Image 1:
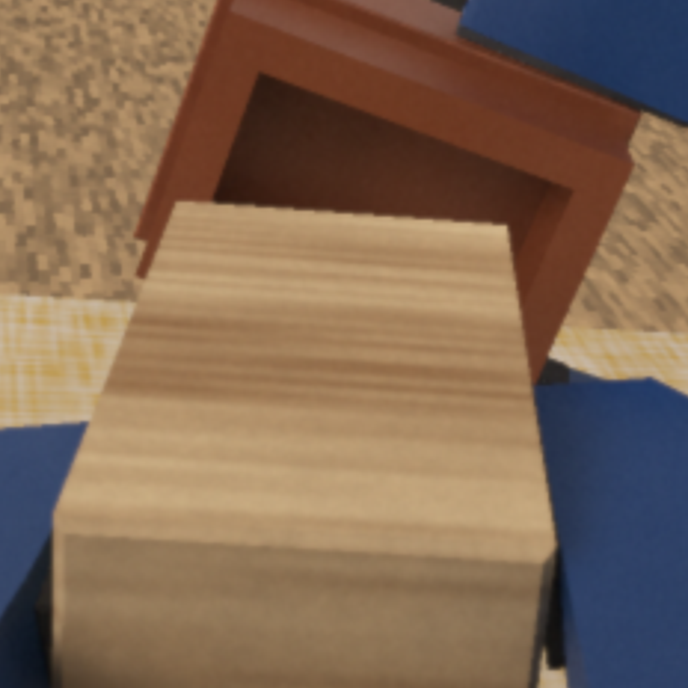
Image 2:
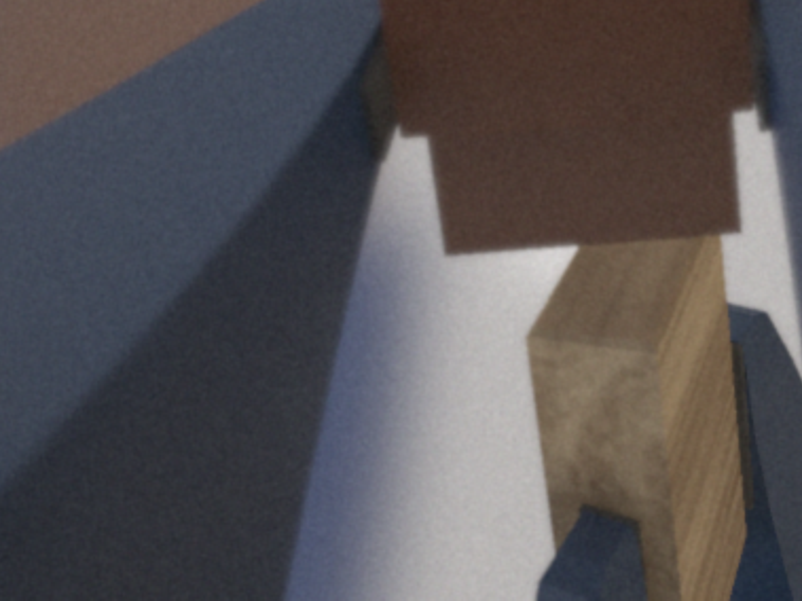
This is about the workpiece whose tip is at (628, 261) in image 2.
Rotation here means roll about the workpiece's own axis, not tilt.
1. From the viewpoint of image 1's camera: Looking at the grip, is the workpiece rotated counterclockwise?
No
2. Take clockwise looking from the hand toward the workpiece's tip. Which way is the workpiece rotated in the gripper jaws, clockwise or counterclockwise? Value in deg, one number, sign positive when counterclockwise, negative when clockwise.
-9
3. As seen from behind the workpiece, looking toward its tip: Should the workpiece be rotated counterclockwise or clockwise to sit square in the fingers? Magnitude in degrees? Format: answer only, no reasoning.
Counterclockwise, 9°
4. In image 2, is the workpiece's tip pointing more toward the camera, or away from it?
Toward
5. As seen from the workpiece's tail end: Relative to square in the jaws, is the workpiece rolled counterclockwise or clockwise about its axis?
Clockwise
